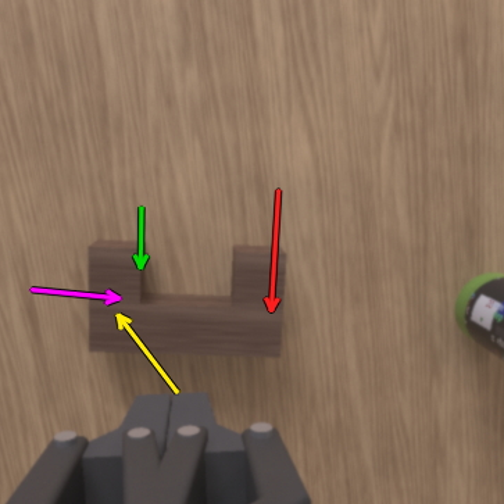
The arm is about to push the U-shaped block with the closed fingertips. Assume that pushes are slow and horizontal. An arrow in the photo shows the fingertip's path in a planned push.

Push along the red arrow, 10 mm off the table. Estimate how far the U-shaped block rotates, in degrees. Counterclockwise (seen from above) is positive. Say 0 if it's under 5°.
-35
